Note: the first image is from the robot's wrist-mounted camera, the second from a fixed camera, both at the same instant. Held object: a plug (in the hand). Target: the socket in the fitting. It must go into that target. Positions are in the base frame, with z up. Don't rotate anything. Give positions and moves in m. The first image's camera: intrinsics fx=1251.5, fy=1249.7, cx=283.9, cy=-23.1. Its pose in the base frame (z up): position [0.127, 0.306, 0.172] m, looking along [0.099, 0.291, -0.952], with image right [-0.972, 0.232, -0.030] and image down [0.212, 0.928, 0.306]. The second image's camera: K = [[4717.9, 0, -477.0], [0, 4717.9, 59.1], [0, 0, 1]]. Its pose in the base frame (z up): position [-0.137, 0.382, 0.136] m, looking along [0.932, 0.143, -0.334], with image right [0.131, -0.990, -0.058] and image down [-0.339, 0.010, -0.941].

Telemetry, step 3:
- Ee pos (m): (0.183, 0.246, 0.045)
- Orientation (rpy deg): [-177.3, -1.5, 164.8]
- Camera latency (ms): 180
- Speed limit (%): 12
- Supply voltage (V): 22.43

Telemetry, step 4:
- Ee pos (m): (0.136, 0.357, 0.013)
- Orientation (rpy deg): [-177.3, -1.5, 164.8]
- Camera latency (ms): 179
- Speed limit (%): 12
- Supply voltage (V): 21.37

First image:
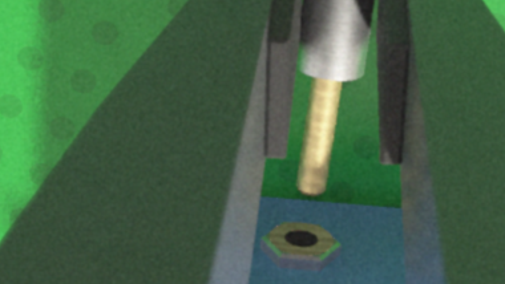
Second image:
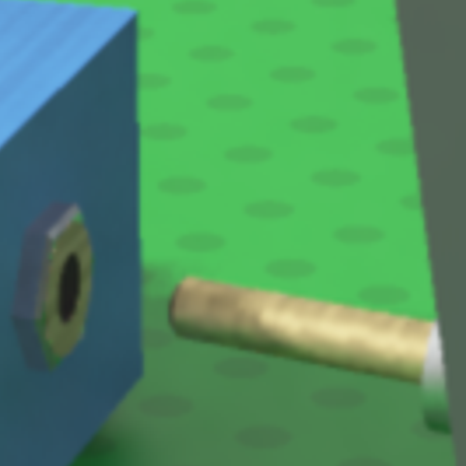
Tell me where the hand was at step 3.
(0.183, 0.246, 0.045)

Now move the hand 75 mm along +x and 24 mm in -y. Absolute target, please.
(0.211, 0.333, 0.013)

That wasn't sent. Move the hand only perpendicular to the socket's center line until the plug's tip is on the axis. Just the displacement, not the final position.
(0.001, 0.000, 0.000)
